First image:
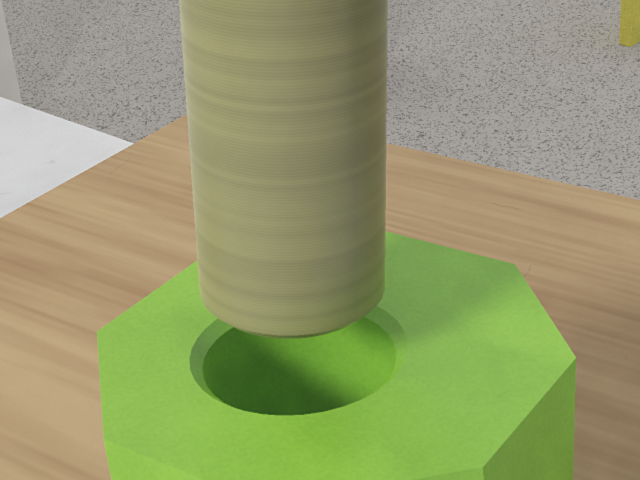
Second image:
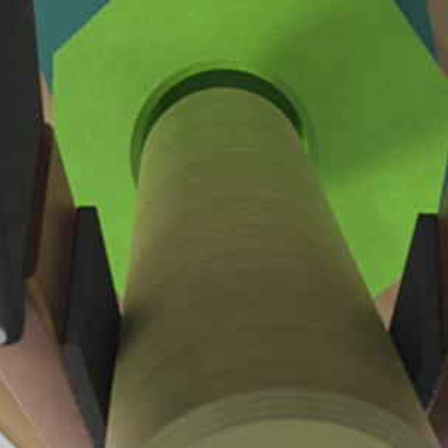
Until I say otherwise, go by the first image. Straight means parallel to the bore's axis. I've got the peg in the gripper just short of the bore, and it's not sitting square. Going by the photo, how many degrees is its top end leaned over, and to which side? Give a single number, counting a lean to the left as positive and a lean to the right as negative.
-3.4°
